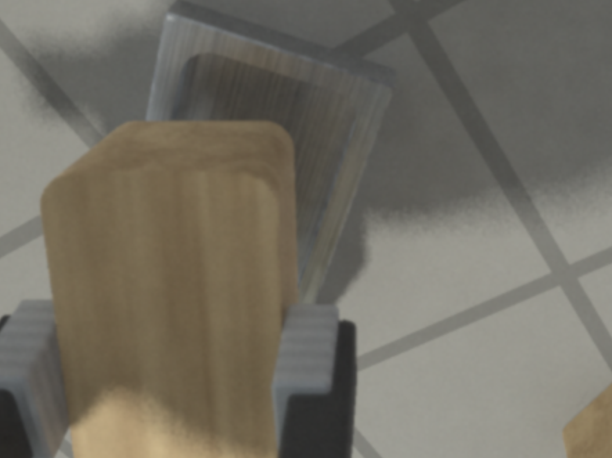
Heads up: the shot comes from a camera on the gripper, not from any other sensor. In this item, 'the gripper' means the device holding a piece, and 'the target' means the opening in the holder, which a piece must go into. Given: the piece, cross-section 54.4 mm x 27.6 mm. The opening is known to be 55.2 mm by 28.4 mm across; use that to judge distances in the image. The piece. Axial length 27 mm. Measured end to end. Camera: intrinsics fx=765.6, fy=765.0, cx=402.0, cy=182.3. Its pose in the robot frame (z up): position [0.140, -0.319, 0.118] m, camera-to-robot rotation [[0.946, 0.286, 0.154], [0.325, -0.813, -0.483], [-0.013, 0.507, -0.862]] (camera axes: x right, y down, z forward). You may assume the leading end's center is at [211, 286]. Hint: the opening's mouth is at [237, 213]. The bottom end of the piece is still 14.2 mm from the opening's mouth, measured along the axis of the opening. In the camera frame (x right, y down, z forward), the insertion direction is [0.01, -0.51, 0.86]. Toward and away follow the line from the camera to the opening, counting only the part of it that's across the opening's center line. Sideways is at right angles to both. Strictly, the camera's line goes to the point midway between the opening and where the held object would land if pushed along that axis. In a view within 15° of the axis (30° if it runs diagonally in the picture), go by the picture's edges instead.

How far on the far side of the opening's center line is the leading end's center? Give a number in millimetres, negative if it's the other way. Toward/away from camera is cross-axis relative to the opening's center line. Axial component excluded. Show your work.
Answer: Leading end at [211, 286], opening at [237, 213]
Gap along the axis ≈ 14.2 mm
Pushed straight in, it lands at [229, 236]
Its miss has a component of 24.0 px further from the camera
Scale that way ≈ 4.68 px/mm
Offset = 24.0 / 4.68 = 5.1 mm
Answer: 5.1
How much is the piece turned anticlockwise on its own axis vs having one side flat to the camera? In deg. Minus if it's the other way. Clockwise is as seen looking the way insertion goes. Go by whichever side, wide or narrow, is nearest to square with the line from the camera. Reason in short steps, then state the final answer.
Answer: Across its leading end, its midline runs from [123, 287] to [297, 285]
Square to the camera, that would run from [127, 256] to [292, 315]
So it's rolled about 23° anticlockwise
Answer: 23
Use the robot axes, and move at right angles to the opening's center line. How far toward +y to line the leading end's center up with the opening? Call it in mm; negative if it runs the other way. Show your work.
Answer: Move to the right ≈ -0.1 mm, along [1.00, -0.06, 0.00]
Move further from the camera ≈ -5.1 mm, along [-0.06, -1.00, 0.00]
y: -0.1 × -0.06 + -5.1 × -1.0 = 5.1 mm
Answer: 5.1
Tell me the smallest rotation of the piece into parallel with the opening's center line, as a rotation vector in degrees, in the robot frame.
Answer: [14, 0, 0]
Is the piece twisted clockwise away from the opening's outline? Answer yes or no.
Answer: No
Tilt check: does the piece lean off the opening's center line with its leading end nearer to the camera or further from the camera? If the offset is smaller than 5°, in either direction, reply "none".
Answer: further
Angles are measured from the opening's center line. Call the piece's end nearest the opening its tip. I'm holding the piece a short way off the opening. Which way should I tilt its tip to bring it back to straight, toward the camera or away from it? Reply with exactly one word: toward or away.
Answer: toward
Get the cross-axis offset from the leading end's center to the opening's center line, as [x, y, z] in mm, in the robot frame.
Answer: [0.3, 5.1, 0.0]
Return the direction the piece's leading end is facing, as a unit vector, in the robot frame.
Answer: [0.00, -0.23, -0.97]
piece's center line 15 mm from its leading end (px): [192, 332]
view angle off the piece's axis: 27°
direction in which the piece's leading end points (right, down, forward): [-0.06, -0.30, 0.95]
